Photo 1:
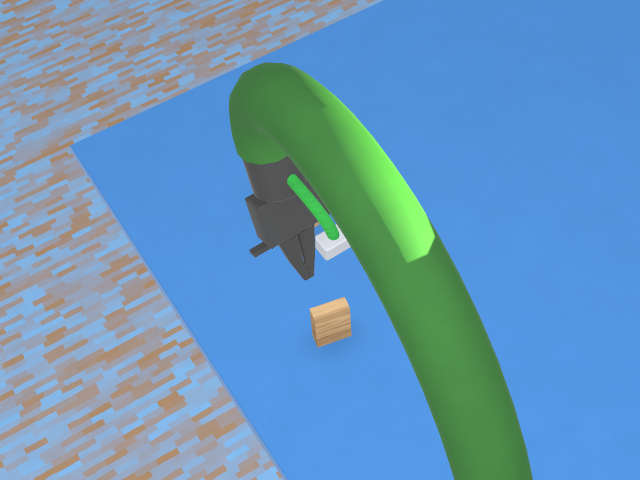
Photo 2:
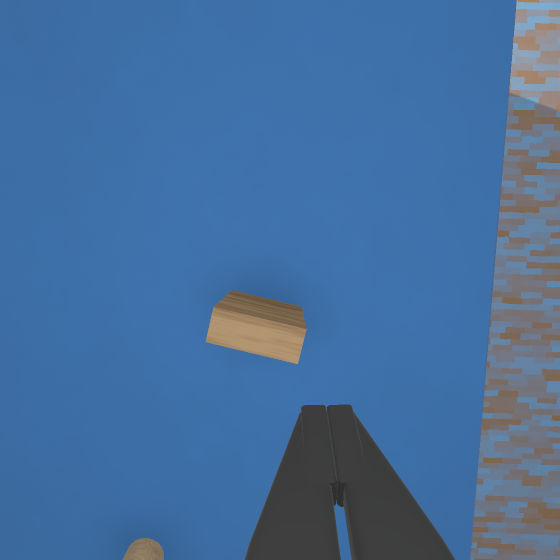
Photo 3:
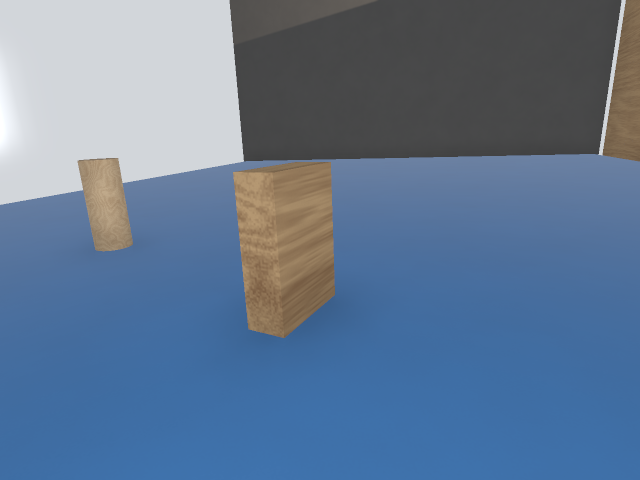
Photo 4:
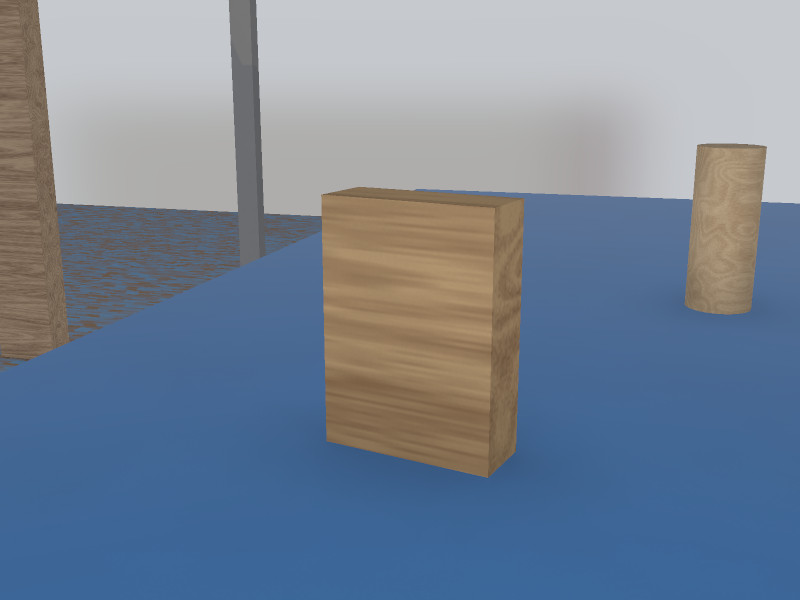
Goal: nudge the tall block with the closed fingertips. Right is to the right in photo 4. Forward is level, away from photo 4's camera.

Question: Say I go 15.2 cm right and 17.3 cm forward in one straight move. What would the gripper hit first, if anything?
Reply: Nothing
